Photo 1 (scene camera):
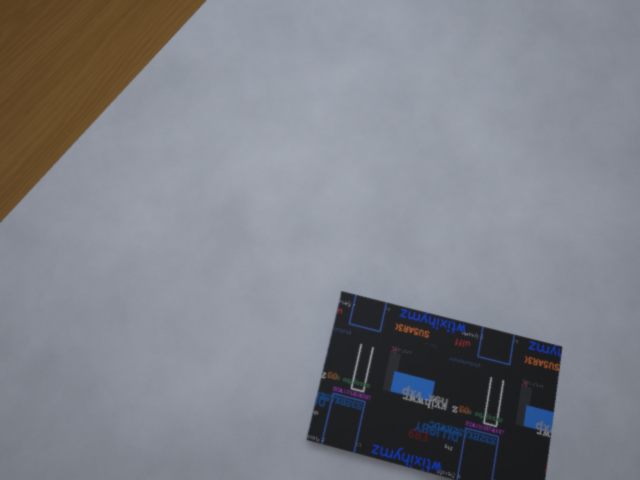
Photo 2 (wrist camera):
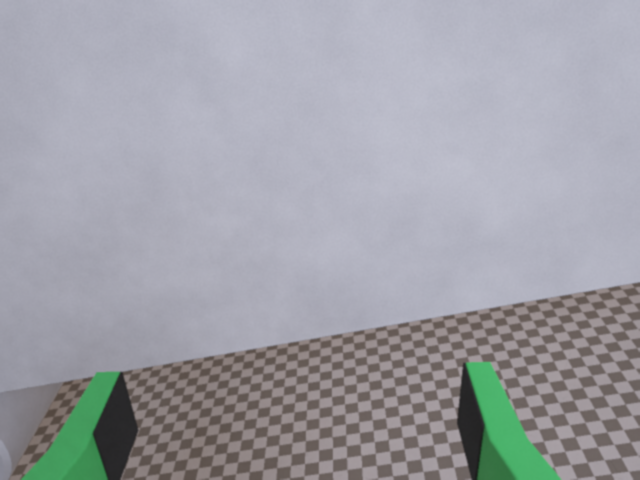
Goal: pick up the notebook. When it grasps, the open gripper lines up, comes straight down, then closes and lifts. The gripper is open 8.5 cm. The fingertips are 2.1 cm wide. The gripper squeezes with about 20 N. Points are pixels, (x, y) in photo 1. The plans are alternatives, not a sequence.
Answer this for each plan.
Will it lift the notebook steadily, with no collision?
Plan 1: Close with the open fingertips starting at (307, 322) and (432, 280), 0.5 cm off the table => No.
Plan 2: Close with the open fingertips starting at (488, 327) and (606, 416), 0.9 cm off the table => No.
